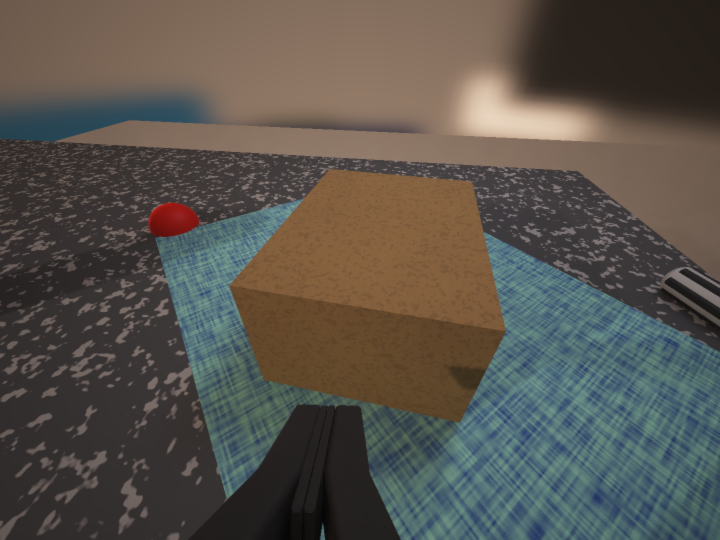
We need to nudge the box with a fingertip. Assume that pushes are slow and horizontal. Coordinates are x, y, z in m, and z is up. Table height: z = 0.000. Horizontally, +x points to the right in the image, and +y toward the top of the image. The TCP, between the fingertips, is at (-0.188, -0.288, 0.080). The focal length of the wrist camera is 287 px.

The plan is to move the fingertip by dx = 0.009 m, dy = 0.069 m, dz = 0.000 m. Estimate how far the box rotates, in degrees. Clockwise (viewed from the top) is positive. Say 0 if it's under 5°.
0

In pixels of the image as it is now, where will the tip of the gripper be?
(356, 283)
